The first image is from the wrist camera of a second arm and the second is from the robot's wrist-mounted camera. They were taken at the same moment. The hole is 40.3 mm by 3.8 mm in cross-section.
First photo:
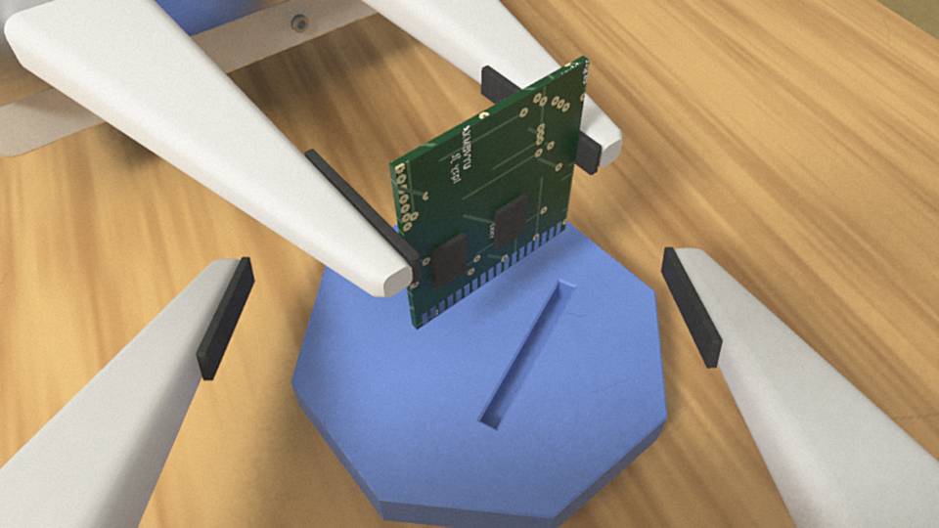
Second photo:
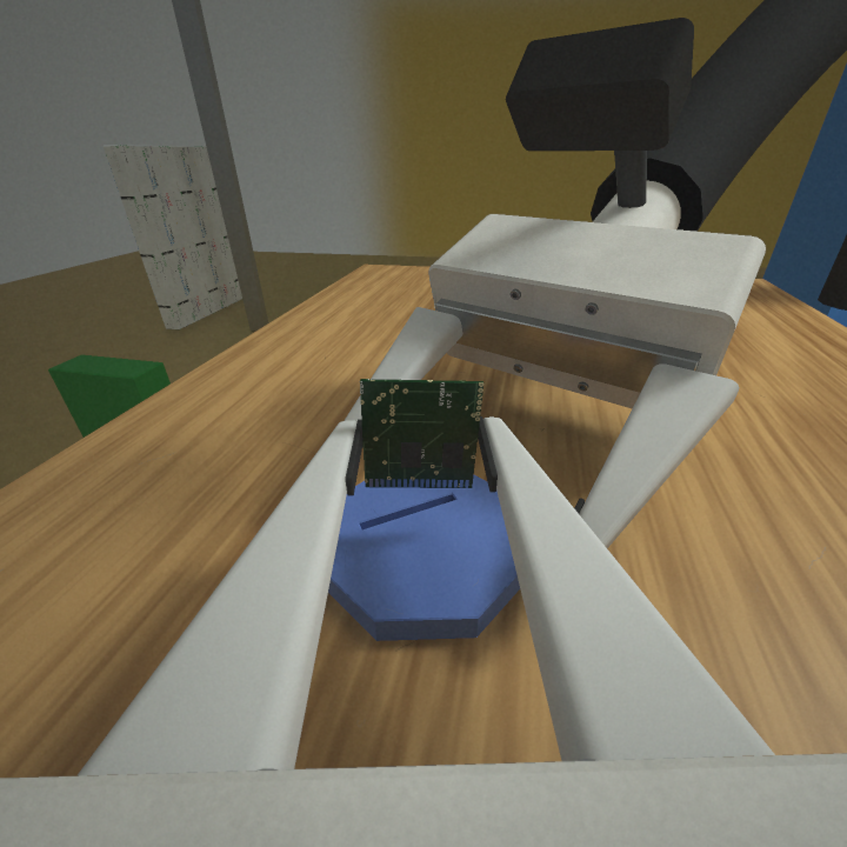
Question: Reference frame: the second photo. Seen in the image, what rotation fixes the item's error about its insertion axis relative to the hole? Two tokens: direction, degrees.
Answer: anticlockwise 23
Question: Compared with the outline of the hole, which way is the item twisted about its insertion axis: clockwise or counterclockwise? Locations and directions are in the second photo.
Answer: It's twisted clockwise.
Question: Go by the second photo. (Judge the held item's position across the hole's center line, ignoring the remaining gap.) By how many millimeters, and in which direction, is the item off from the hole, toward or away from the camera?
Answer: 9.0 mm toward the camera
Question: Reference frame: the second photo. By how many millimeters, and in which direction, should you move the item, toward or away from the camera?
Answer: 9.0 mm away from the camera
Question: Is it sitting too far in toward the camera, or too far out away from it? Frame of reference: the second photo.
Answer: Too far in toward the camera
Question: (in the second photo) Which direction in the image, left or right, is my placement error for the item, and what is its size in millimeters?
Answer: Right, 4.0 mm
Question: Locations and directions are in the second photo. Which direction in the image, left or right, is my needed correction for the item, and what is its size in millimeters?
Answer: Left, 4.0 mm
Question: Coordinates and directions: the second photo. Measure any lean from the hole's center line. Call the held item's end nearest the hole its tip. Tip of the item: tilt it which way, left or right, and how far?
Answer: 3° to the right
